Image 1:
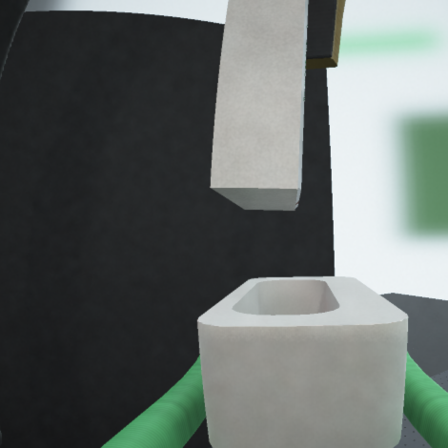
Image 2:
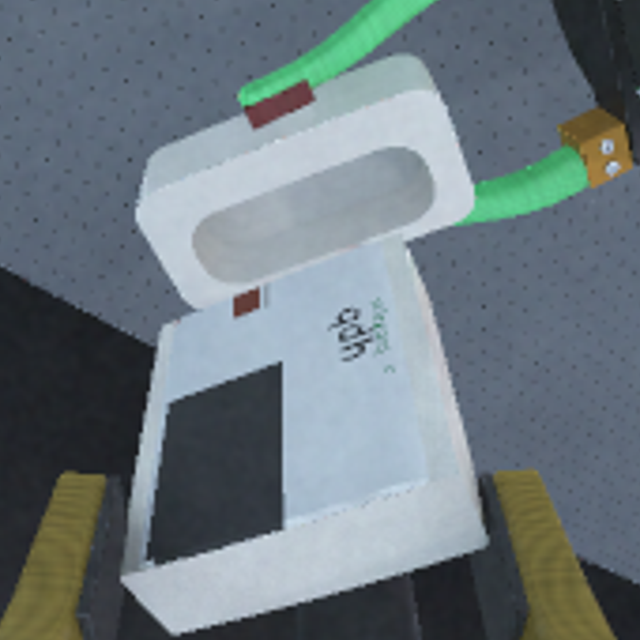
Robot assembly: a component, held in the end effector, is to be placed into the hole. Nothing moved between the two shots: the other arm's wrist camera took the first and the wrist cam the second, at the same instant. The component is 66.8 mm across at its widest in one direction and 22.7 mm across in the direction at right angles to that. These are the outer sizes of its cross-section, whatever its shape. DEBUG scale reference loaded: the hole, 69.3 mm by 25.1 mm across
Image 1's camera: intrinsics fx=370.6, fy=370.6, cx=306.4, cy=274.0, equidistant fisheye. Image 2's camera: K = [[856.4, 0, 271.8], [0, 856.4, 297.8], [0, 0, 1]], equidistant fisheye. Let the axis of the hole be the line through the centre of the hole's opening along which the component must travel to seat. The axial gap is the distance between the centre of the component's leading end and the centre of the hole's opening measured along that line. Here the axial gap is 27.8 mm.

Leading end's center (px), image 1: (263, 202)
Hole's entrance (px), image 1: (289, 291)
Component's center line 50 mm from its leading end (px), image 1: (271, 62)
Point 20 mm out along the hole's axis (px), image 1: (288, 224)
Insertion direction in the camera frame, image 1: [0.01, 1.00, 0.09]
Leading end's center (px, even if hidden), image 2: (292, 312)
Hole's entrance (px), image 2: (312, 218)
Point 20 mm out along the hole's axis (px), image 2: (316, 257)
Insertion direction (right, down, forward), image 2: [-0.01, -0.58, 0.81]
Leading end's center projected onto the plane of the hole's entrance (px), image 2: (289, 253)
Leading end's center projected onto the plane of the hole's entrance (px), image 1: (265, 287)
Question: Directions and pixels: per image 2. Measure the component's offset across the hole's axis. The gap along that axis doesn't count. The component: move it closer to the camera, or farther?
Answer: Closer
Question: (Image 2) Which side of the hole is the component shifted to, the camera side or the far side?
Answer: The far side, 11 mm.
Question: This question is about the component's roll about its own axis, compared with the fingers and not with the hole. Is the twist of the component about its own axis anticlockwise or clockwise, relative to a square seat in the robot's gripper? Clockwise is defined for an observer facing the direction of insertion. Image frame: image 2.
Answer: Anticlockwise
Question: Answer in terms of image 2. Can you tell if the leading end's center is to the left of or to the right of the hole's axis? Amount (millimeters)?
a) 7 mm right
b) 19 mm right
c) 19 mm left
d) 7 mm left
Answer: d
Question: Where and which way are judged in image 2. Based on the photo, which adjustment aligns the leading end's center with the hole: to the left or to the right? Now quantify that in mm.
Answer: Right, 7 mm
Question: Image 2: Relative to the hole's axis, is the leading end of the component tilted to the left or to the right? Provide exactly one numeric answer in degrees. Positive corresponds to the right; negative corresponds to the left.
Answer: 1
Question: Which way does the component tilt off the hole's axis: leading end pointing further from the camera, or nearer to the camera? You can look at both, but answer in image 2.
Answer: Further
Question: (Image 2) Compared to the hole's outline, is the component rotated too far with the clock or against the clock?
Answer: against
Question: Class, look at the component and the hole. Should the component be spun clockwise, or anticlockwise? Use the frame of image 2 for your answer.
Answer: clockwise
